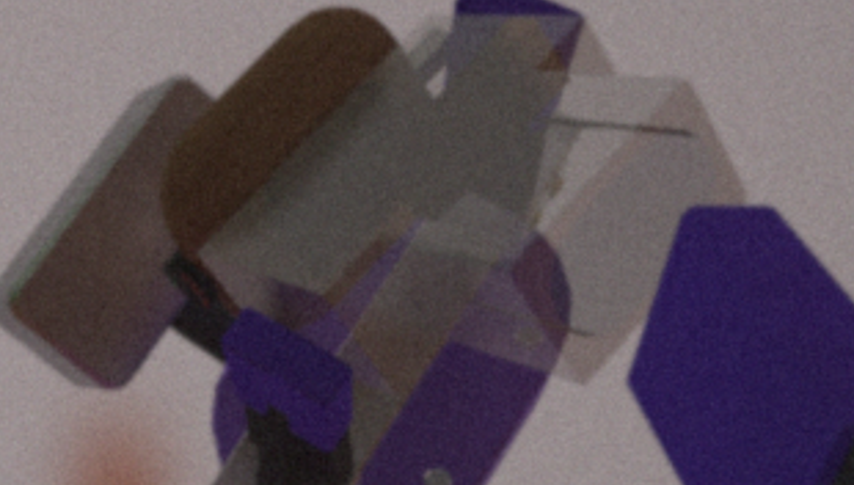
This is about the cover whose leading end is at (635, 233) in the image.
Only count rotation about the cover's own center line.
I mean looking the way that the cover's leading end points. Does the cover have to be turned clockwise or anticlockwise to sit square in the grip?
Clockwise

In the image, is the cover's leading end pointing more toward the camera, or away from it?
Toward
